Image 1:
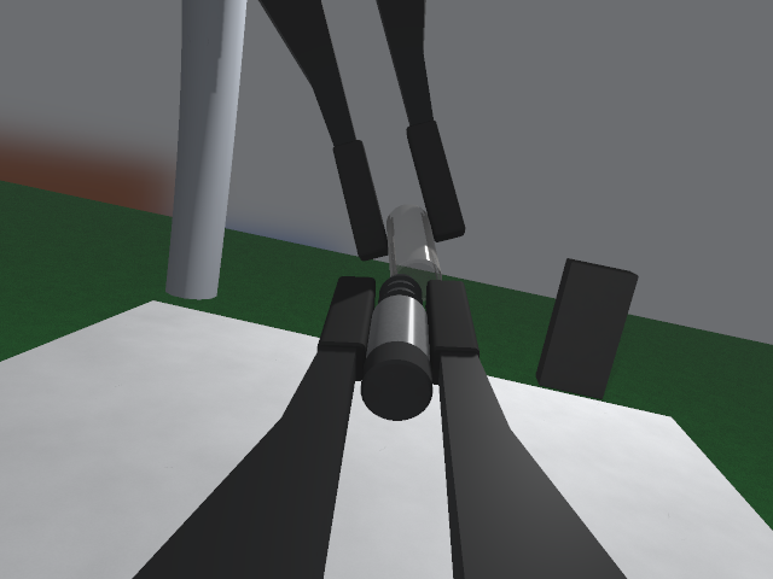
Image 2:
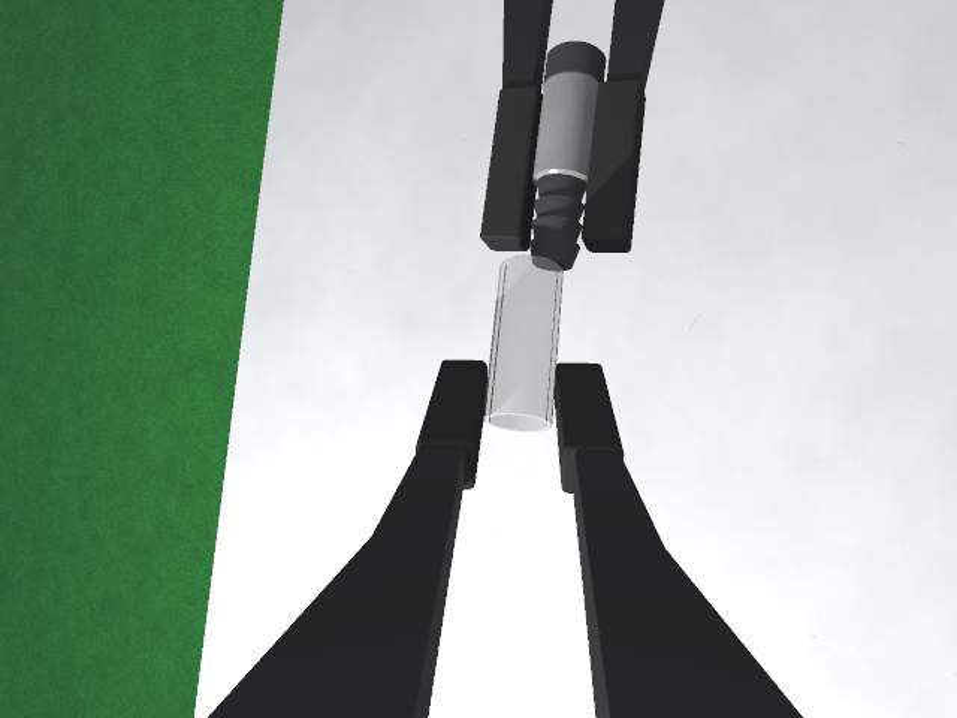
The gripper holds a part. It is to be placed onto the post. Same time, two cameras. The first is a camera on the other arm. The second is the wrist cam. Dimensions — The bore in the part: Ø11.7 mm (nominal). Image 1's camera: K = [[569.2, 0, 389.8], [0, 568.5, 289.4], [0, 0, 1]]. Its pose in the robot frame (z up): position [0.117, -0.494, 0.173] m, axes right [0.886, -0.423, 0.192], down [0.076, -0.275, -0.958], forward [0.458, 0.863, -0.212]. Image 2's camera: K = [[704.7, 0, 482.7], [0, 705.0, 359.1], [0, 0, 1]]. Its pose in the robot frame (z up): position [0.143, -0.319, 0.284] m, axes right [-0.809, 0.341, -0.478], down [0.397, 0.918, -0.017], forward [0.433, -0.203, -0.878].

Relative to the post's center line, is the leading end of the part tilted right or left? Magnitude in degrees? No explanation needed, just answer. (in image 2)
left, 2°
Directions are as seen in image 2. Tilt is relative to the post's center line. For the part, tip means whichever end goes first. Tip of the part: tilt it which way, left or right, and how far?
2° to the right
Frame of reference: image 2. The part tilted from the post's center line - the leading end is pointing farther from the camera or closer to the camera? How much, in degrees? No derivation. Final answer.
farther, 11°
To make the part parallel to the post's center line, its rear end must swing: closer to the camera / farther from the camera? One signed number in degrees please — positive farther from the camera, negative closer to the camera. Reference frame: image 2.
11
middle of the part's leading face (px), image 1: (416, 281)
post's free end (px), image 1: (400, 288)
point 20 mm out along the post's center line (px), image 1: (402, 262)
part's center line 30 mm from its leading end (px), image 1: (408, 230)
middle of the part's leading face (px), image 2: (531, 270)
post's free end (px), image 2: (552, 265)
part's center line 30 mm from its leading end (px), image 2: (519, 401)
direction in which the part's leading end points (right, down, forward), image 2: [0.10, -0.93, 0.34]
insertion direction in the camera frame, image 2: [0.13, -0.98, 0.16]
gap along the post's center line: 1.8 mm
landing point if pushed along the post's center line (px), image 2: (532, 262)
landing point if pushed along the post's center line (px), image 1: (416, 284)
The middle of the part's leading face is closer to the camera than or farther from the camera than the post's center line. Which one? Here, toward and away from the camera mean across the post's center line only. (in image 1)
closer
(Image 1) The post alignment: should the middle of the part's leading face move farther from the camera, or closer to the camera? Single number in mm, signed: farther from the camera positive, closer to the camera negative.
1.4
